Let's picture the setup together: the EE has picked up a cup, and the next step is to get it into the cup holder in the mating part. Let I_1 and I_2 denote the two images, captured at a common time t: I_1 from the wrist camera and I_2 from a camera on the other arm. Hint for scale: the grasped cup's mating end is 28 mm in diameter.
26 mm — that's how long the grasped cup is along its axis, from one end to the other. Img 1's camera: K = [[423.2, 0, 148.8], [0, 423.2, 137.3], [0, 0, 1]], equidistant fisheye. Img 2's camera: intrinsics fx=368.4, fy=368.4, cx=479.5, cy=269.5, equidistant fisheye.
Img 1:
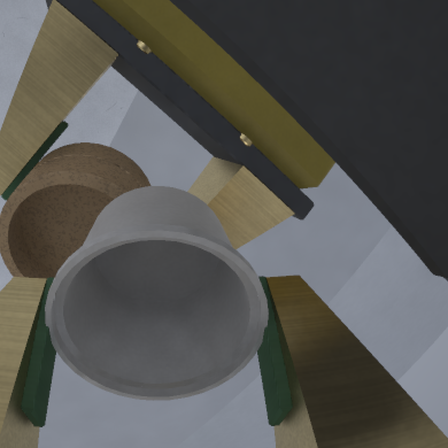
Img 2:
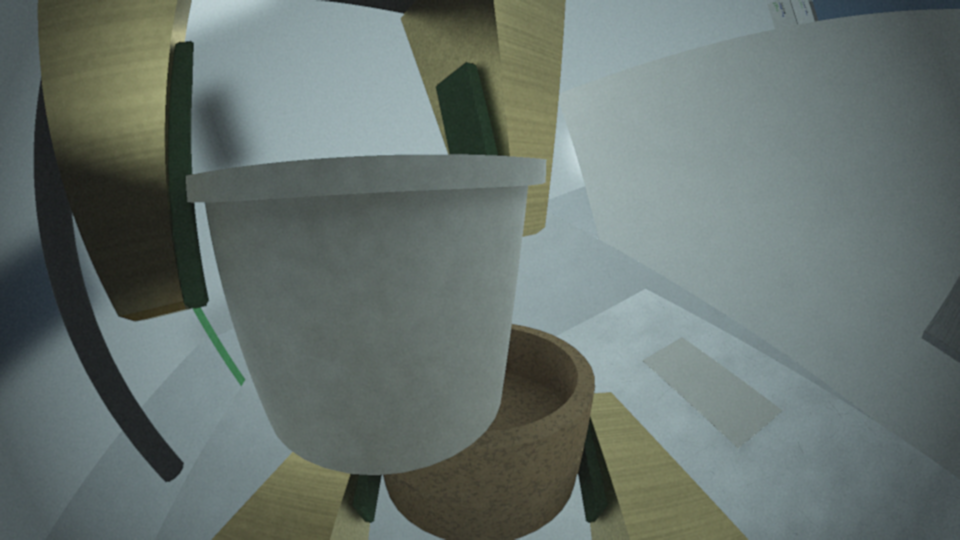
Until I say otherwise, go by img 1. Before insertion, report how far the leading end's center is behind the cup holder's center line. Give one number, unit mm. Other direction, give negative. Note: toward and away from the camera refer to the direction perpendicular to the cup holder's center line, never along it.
-7.2
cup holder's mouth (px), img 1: [73, 248]
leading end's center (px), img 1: [157, 249]
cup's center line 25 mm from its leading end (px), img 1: [156, 326]
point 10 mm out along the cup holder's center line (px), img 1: [65, 271]
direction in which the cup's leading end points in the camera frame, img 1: [0.02, -0.24, 0.97]
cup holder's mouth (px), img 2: [480, 367]
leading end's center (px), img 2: [382, 387]
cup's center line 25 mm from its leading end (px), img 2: [365, 167]
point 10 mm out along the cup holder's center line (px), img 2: [480, 309]
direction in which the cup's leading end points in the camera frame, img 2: [-0.01, 0.96, 0.29]
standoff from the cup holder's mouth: 6.1 mm
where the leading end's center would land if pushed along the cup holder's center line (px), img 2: [388, 426]
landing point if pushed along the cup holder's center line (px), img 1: [157, 235]
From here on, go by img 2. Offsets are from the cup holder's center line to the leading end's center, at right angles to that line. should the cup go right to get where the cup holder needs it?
yes
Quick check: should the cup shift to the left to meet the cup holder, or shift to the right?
It should shift to the right.
